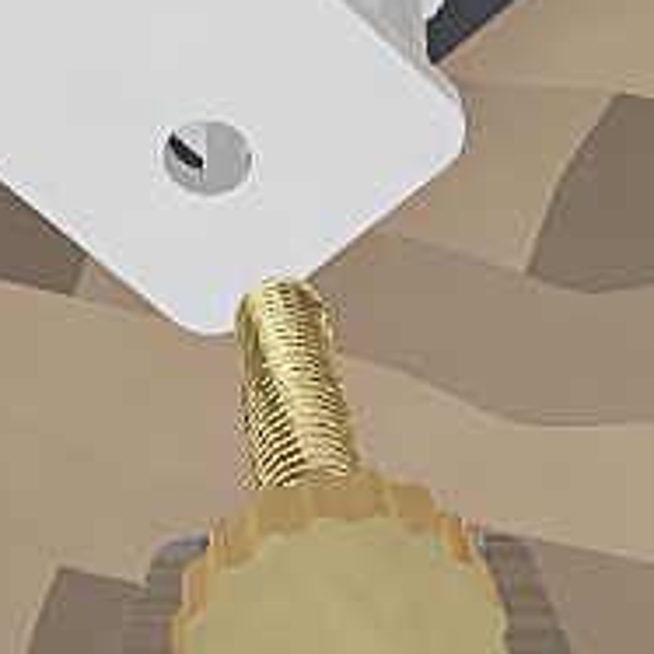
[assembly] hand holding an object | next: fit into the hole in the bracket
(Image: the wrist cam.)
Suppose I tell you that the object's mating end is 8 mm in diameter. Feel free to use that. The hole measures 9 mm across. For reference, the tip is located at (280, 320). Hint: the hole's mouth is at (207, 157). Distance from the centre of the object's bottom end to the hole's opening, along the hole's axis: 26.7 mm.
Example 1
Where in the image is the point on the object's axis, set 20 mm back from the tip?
(300, 433)

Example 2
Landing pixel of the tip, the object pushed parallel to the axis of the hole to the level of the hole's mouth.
(290, 140)

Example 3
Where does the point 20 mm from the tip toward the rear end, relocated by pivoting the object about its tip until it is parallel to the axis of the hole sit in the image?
(270, 502)

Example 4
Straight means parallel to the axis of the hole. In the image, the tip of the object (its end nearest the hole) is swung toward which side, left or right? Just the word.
left

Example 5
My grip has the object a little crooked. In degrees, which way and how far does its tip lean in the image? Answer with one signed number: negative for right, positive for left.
5°

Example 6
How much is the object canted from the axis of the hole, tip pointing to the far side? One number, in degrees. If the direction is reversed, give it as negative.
17

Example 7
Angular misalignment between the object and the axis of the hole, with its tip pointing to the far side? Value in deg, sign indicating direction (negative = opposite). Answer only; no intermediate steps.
17

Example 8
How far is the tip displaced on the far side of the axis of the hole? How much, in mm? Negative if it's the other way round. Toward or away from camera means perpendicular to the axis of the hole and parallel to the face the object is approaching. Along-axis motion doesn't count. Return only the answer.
-2.9

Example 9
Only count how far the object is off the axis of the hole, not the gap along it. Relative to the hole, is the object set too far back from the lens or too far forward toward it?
Too far forward toward the lens, 2.9 mm.

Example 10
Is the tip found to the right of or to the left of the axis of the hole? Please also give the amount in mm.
8.0 mm right

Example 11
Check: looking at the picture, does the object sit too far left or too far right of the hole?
Too far right
